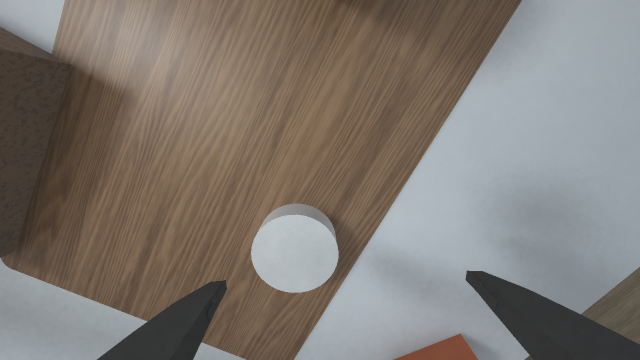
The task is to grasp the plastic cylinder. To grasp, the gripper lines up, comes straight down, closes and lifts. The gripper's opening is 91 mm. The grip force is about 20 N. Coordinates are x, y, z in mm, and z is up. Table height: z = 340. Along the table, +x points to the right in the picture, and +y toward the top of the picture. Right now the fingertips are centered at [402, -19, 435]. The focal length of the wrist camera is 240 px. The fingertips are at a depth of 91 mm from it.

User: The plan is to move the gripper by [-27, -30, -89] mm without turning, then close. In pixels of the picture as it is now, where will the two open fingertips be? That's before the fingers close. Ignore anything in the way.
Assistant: [236, 241] and [355, 237]

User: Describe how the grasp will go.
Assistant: It's held firmly, and lifts cleanly.
